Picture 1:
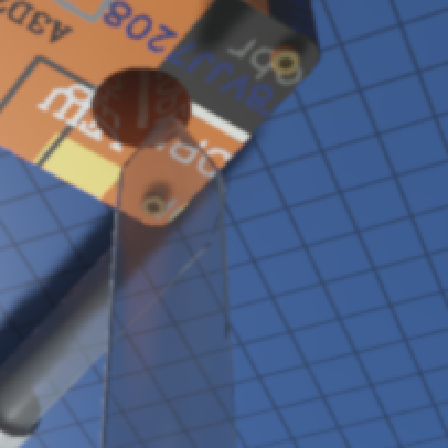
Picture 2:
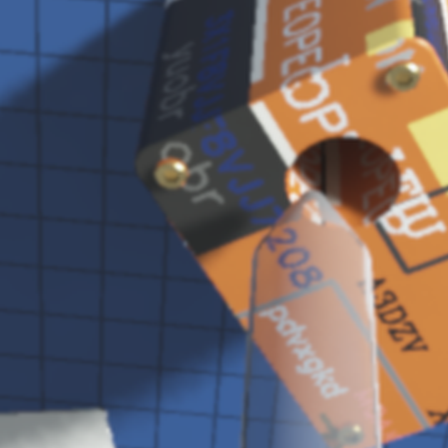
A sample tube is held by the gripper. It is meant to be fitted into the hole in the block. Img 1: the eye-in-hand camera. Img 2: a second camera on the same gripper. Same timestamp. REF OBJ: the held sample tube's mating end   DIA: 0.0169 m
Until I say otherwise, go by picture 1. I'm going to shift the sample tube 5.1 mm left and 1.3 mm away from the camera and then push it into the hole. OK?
Yes. It's already straight, so go ahead.
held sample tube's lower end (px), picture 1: (170, 127)
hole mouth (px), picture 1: (141, 108)
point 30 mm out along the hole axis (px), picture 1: (136, 224)
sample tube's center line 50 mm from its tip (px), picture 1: (168, 353)
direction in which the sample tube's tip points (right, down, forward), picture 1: [0.06, -0.52, 0.85]
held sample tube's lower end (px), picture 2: (311, 201)
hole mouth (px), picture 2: (344, 183)
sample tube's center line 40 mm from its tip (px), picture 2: (310, 395)
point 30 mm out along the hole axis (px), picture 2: (348, 313)
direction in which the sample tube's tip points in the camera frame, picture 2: [0.06, -0.52, 0.85]
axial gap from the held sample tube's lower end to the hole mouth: 6.8 mm
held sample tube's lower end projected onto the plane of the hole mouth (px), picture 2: (311, 175)
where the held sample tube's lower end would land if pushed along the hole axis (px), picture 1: (170, 103)
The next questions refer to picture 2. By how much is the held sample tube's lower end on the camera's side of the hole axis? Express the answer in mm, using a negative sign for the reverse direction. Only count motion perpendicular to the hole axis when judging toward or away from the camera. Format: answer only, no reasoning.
1.5
